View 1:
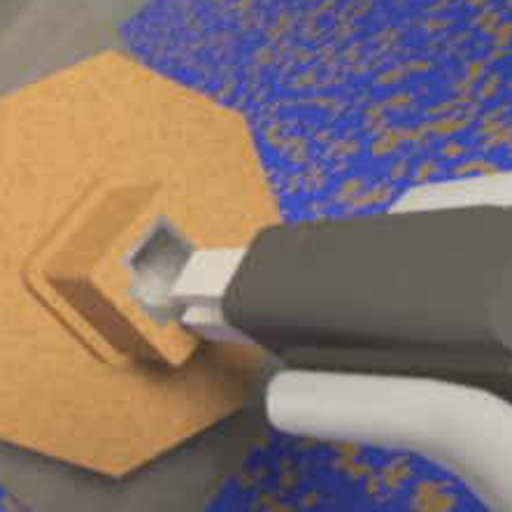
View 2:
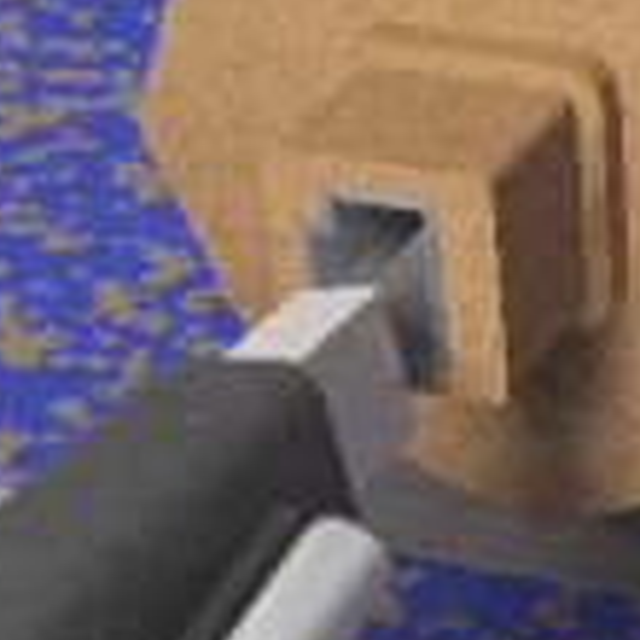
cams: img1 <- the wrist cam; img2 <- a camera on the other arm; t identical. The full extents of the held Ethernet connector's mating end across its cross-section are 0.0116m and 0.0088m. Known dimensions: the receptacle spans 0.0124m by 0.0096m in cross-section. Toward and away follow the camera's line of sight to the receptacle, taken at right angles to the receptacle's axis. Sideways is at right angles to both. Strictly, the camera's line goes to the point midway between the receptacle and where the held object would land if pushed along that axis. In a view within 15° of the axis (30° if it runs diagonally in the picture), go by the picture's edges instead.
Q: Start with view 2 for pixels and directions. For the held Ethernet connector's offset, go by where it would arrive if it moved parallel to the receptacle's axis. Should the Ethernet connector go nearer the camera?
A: Yes

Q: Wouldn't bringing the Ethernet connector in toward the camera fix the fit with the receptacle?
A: Yes

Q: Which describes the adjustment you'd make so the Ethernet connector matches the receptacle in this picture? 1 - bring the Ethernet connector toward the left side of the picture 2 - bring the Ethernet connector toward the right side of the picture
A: 1

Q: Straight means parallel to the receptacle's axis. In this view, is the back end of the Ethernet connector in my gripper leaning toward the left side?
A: Yes

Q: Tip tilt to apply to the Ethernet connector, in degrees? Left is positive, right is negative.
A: +2°

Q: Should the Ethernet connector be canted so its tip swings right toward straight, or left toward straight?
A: Left

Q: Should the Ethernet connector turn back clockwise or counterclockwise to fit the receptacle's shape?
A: clockwise

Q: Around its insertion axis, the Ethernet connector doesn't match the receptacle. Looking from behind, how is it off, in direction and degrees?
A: Counter-clockwise by 11°
